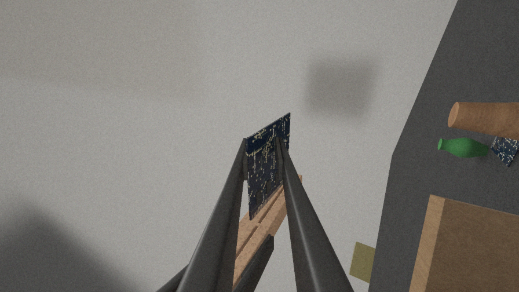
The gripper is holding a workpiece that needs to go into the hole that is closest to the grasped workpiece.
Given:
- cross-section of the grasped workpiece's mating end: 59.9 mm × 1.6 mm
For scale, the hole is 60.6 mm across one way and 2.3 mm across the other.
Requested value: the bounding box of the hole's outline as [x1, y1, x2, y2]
[258, 180, 288, 222]
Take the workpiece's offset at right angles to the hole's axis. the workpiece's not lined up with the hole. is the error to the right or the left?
to the left
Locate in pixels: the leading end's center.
(270, 197)
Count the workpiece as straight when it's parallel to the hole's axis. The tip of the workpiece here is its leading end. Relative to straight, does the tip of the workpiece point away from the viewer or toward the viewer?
away
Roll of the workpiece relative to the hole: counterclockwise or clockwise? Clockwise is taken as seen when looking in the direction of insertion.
Clockwise
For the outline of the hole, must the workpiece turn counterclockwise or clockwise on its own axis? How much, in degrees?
4 degrees counterclockwise
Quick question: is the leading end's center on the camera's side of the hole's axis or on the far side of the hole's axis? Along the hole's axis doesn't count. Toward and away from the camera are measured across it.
Camera's side
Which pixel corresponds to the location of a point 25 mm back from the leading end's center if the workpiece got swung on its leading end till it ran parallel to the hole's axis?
(269, 171)
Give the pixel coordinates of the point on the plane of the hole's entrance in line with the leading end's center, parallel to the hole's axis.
(271, 205)
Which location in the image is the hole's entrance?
(275, 199)
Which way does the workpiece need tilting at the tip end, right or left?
Right
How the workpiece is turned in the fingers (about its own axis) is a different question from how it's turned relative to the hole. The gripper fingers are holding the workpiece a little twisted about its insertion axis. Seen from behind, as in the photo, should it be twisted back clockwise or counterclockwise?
Counterclockwise
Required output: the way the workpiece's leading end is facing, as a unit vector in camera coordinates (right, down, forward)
[0.02, 0.90, 0.44]
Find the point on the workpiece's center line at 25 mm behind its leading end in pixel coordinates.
(270, 172)
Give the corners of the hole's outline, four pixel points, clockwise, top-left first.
(286, 180), (288, 181), (260, 222), (258, 221)
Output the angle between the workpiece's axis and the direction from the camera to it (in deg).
50
